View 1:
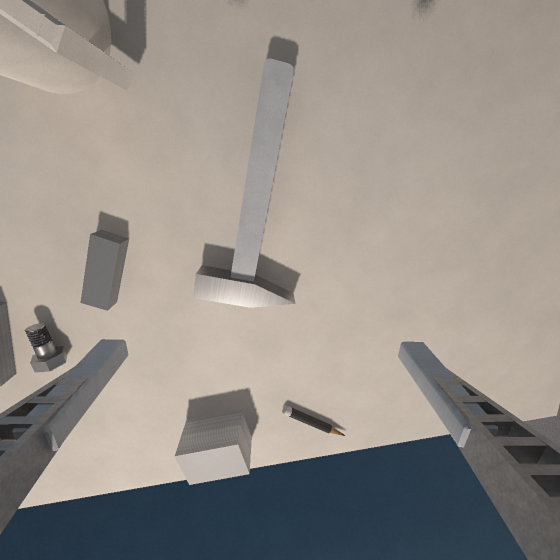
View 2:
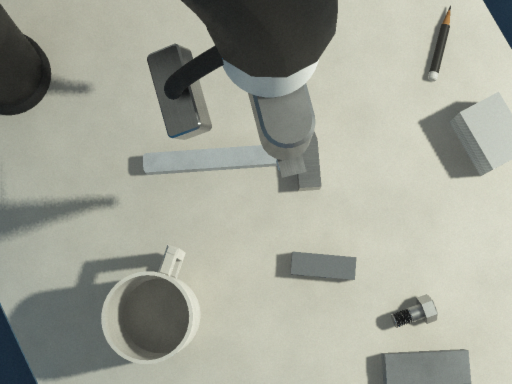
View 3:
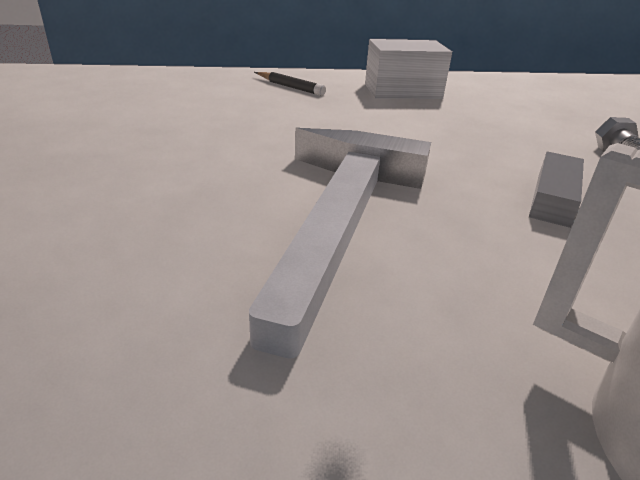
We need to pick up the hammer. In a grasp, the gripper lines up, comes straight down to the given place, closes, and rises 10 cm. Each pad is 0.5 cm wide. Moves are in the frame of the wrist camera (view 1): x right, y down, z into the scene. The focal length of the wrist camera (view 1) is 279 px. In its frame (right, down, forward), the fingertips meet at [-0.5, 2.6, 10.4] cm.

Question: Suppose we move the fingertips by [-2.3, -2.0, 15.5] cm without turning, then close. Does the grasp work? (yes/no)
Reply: yes
